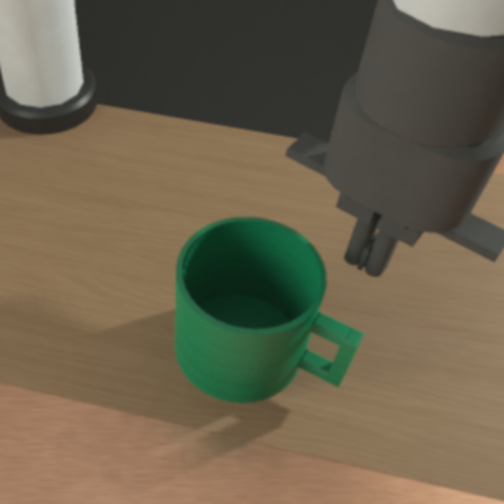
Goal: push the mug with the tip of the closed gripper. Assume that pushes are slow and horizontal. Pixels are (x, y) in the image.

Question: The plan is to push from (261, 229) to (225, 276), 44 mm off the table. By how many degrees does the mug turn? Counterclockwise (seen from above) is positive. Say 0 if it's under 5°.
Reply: 20
